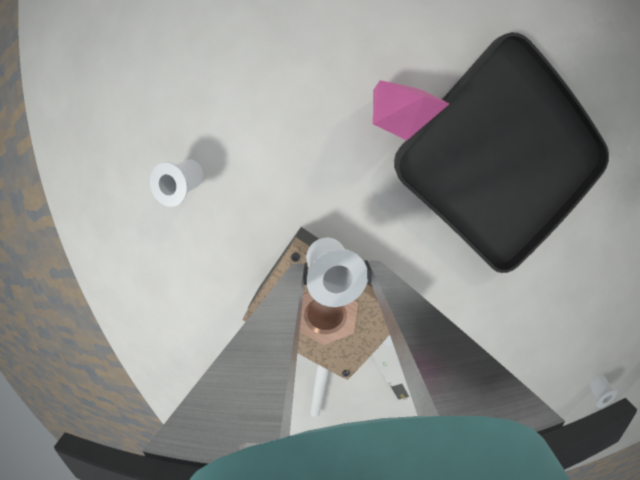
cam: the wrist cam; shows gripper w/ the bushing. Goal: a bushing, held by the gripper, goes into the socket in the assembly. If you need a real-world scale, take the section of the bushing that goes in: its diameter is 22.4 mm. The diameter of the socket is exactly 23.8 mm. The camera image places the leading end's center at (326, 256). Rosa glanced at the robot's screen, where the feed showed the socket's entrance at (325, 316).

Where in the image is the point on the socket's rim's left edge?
(307, 315)

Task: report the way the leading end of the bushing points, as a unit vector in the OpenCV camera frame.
[-0.16, -0.31, 0.94]

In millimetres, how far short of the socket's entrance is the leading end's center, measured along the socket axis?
9.0 mm

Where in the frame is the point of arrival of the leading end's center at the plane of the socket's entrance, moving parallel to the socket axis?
(326, 251)

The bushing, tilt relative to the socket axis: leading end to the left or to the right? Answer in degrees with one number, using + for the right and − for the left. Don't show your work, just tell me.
-11

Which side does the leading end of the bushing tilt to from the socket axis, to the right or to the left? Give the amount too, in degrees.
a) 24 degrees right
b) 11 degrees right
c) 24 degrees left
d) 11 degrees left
d

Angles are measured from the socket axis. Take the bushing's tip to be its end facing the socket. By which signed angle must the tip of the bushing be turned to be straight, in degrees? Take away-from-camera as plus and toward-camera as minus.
+4°

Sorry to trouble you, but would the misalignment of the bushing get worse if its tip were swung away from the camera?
No

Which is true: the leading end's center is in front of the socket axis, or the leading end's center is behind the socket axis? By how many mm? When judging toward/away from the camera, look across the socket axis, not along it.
In front, 43.3 mm

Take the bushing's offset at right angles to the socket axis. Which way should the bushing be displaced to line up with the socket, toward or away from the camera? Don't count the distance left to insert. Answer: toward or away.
away

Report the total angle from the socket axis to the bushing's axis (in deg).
12 degrees
